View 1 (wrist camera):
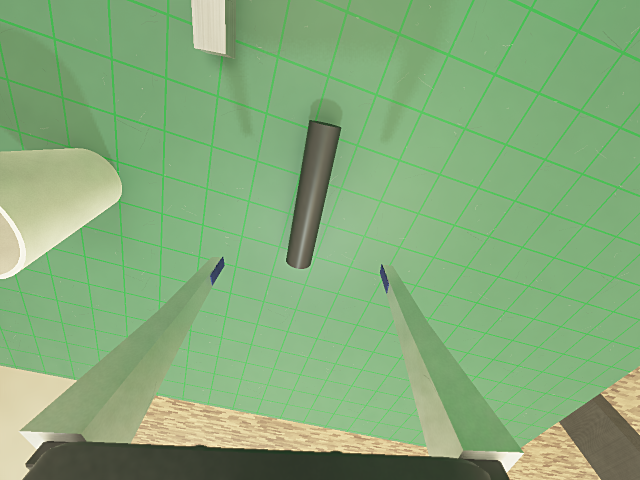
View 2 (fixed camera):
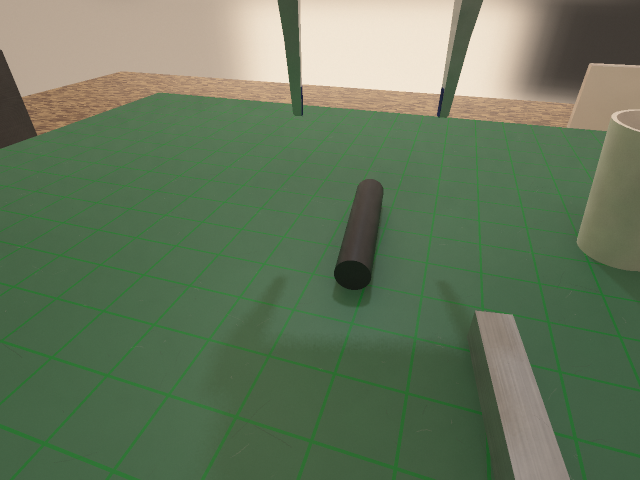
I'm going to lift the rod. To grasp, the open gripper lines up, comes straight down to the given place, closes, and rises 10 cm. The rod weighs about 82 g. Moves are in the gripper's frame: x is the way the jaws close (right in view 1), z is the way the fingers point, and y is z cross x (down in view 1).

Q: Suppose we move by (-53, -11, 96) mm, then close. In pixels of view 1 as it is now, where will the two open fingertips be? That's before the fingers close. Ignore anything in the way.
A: (202, 195) and (310, 201)

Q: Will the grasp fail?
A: Yes
